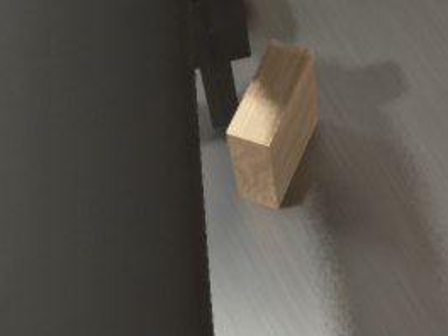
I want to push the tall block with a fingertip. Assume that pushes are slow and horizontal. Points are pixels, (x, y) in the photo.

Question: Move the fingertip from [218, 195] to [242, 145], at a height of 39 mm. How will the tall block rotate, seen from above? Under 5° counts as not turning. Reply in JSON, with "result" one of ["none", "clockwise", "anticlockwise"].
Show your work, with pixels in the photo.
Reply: In the photo, it goes mostly up.
The center of mass is at [274, 125].
The push's line passes left of the center of mass.
Pushing up, left of the center of mass, turns it clockwise.
Answer: {"result": "clockwise"}
